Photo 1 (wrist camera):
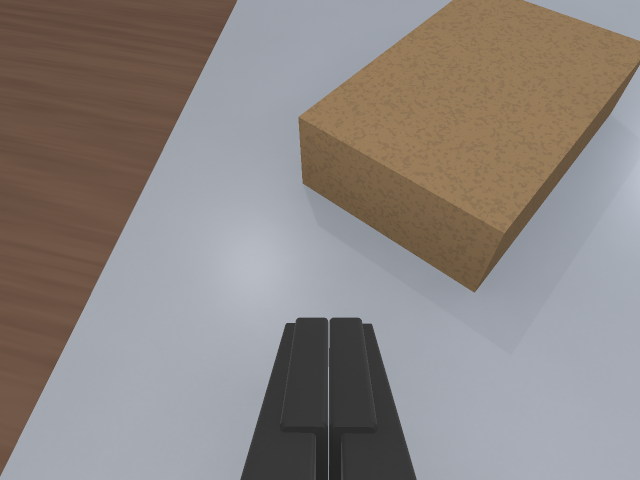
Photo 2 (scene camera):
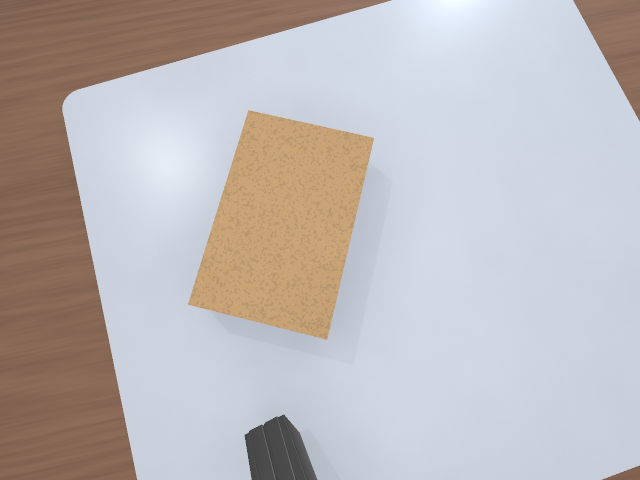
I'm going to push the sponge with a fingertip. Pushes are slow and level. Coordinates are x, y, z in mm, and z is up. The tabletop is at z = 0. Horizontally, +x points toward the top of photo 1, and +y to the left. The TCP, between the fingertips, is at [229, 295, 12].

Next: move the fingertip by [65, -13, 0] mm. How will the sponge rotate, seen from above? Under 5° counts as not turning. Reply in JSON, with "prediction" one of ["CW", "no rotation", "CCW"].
{"prediction": "CW"}

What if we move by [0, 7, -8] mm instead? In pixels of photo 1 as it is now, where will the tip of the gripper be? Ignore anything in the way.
[298, 383]

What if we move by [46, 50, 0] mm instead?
[138, 203]

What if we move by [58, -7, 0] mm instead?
[352, 170]
